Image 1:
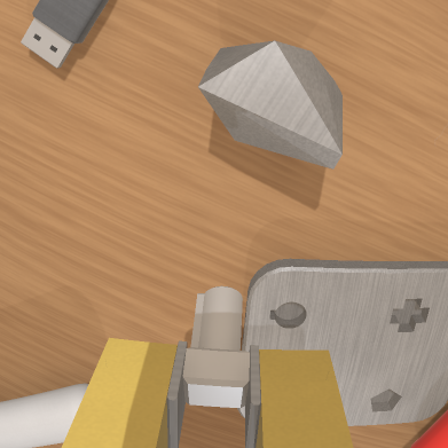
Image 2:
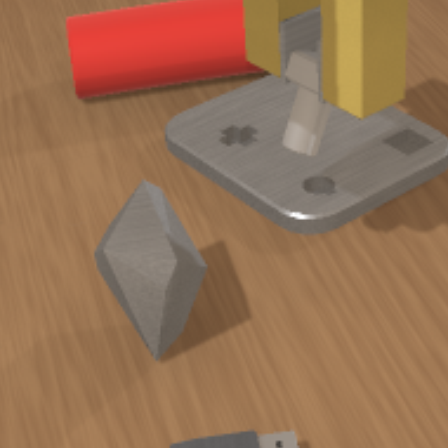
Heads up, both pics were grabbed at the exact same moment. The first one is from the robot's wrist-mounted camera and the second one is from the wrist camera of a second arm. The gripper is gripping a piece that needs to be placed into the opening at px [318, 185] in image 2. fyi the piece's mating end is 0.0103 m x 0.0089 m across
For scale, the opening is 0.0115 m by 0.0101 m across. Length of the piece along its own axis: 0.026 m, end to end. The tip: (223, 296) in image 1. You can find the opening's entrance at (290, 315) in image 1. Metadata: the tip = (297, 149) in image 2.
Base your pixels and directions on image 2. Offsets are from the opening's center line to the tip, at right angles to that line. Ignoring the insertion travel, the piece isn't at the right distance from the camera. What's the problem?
It's too close to the camera.

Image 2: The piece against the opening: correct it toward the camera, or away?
away

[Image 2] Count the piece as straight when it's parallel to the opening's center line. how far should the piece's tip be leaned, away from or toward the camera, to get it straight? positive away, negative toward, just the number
+16°

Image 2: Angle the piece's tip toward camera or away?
away

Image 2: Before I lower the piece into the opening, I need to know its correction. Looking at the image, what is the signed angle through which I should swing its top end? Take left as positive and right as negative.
18°

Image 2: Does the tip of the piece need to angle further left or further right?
Further right
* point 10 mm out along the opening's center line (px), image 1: (293, 333)
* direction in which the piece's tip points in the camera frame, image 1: [0.07, -0.53, 0.84]
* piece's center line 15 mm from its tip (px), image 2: (313, 96)
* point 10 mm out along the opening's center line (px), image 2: (318, 157)
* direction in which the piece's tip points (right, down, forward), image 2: [-0.29, 0.85, 0.45]
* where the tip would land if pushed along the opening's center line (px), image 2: (300, 250)
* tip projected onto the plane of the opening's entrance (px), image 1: (227, 238)

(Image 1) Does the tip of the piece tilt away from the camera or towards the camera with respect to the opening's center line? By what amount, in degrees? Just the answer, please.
towards, 23 degrees

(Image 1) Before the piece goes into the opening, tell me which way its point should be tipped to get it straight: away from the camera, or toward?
Away
